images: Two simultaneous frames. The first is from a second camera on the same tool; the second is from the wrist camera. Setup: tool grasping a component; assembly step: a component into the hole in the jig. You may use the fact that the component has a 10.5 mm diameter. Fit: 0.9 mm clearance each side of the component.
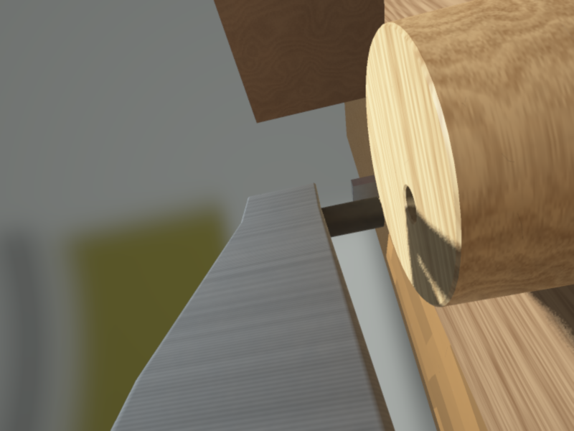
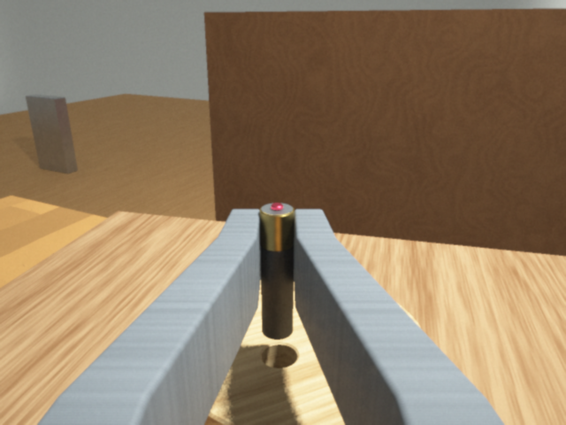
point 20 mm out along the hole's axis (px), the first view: (349, 216)
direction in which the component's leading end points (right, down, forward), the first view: [0.97, -0.20, -0.10]
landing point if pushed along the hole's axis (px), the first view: (409, 205)
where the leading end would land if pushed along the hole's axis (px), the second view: (277, 353)
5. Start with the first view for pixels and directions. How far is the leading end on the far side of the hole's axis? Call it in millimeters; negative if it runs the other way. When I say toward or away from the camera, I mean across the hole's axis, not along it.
1
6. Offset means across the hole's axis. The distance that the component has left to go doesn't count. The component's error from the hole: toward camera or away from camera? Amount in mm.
Away from camera, 1 mm.
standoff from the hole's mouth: 9 mm
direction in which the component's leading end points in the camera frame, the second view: [0.00, 0.93, 0.38]
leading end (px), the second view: (277, 330)
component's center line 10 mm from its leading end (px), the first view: (351, 217)
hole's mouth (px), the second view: (279, 354)
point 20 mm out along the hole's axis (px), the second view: (279, 304)
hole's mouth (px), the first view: (409, 204)
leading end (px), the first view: (380, 211)
